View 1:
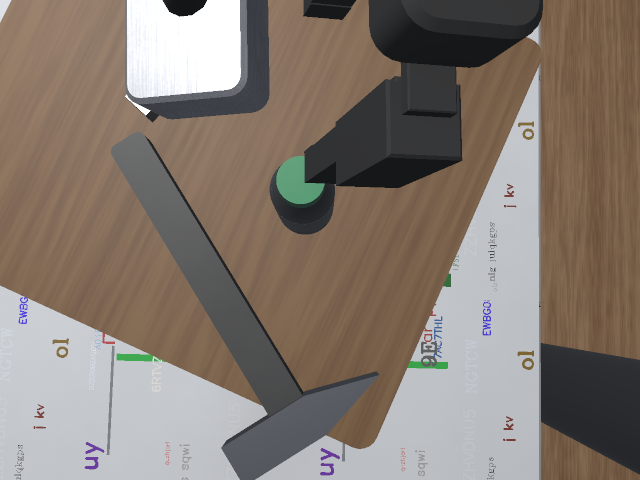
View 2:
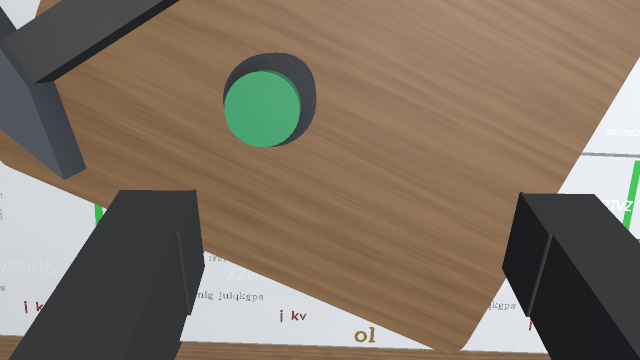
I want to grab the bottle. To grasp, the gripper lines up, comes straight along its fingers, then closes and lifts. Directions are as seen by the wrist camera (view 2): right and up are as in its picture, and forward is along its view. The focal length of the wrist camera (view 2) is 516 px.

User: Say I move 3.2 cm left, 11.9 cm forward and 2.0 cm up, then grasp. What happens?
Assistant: A finger catches its edge, and pushes it aside.
